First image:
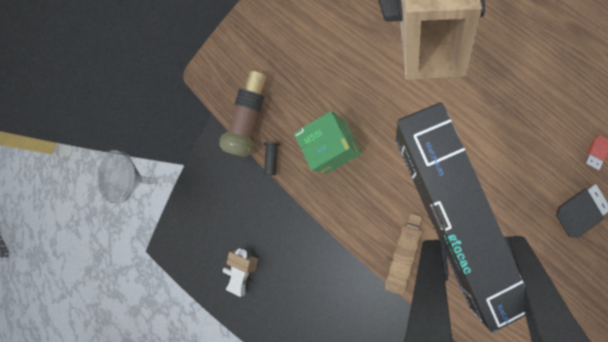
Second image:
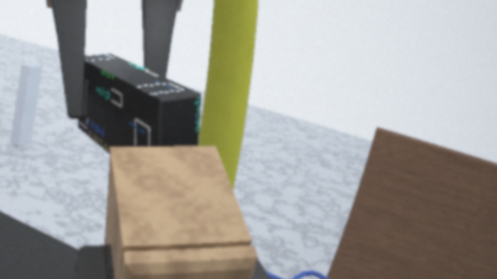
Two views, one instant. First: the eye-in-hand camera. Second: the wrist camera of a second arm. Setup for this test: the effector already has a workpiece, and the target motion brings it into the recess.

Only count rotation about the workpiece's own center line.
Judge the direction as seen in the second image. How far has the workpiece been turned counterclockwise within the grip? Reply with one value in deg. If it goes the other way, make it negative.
1.9
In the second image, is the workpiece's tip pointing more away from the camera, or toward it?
toward
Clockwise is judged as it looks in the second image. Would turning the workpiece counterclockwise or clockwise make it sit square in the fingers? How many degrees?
1.9° clockwise
